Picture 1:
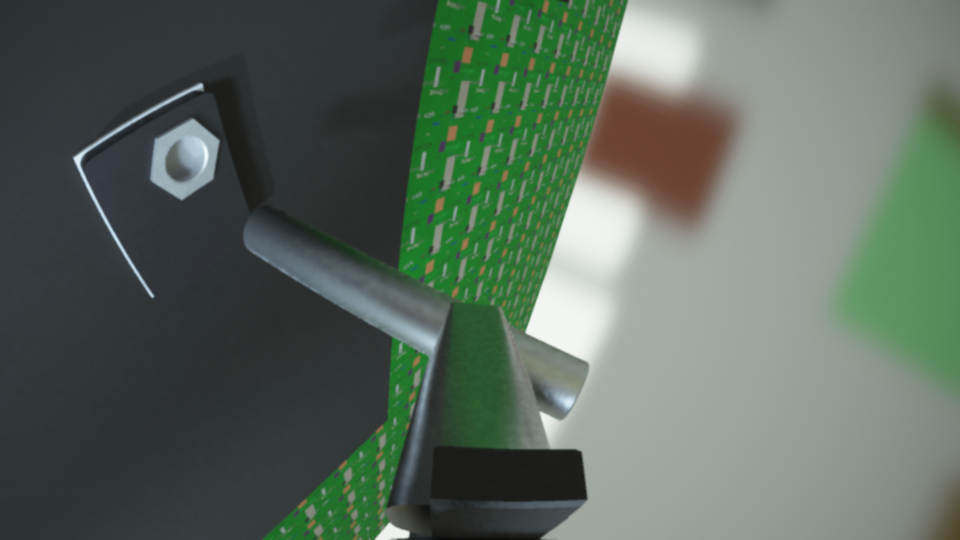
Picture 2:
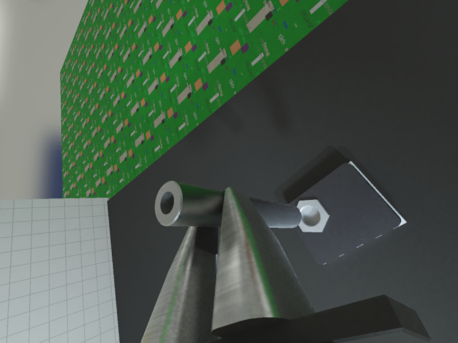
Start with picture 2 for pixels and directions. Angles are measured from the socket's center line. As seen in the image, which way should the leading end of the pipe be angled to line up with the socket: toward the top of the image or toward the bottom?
top
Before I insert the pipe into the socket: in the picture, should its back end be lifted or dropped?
Dropped
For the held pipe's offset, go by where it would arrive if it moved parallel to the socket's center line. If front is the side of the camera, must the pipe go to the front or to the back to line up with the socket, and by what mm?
To the back, 11.5 mm.
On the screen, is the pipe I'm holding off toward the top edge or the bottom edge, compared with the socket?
top
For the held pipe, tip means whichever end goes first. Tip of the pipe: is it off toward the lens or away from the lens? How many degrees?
Away from the lens, 3.0°
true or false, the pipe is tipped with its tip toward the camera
false
